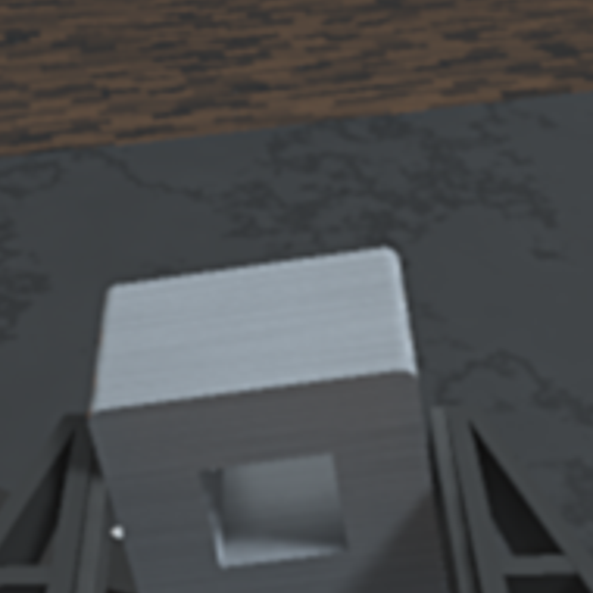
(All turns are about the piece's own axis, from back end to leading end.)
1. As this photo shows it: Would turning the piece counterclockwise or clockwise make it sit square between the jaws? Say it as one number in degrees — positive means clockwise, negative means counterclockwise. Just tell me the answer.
8
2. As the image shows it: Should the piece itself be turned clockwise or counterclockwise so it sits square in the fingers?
clockwise
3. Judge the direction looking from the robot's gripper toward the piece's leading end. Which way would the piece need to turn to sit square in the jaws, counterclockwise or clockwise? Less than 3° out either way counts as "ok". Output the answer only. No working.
clockwise
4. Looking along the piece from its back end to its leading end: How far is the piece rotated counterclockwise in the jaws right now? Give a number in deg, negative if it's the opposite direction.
8
